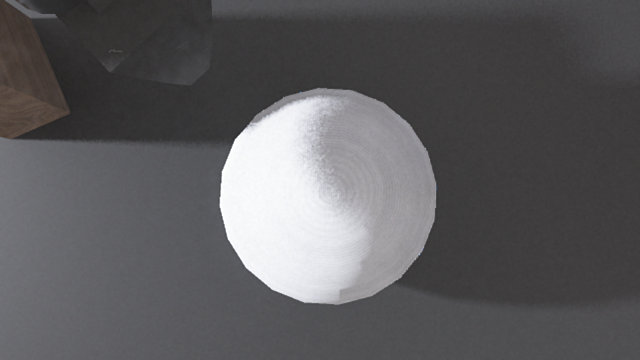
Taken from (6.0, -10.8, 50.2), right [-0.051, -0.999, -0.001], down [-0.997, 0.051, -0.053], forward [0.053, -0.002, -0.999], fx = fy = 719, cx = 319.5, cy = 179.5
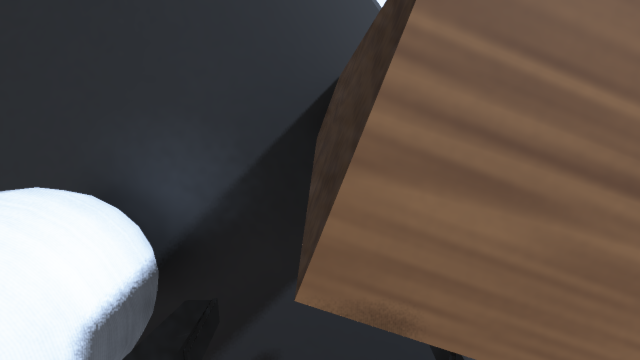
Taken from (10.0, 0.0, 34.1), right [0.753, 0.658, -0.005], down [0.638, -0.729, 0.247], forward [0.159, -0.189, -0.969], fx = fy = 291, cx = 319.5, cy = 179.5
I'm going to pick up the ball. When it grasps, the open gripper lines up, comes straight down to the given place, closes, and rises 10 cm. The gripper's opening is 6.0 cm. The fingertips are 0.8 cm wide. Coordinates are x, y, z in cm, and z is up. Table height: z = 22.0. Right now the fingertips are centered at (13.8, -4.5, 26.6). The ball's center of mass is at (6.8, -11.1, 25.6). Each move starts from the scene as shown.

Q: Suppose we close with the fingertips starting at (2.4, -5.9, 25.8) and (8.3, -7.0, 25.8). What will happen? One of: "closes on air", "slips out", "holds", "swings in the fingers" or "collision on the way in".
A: closes on air

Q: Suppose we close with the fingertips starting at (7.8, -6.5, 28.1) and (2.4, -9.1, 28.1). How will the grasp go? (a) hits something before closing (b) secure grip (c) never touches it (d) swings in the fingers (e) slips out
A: c
